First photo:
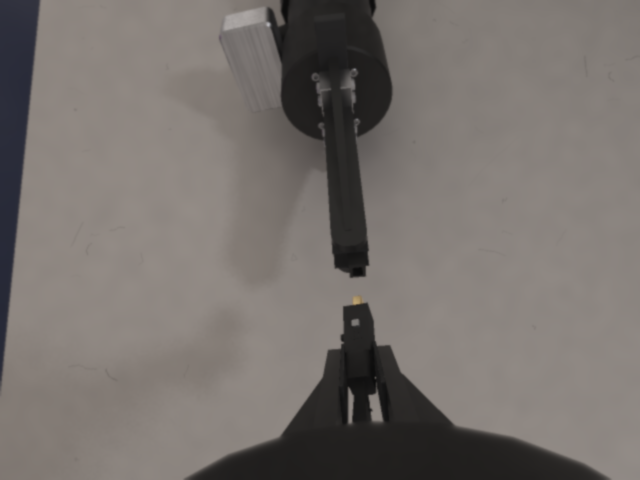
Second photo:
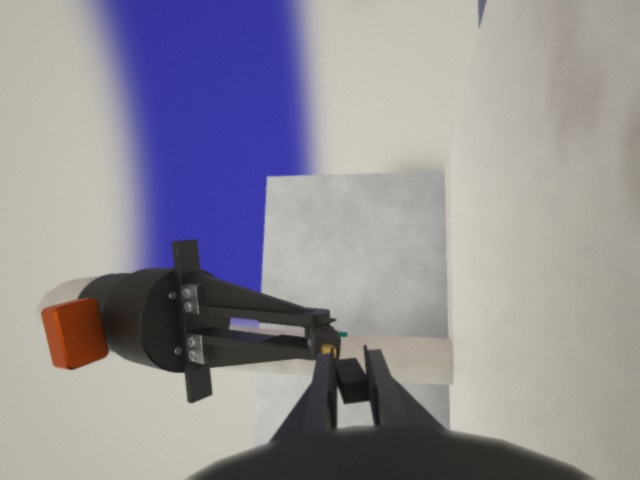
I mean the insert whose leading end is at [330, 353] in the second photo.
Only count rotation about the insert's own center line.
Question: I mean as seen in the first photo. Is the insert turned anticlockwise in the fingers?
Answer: yes
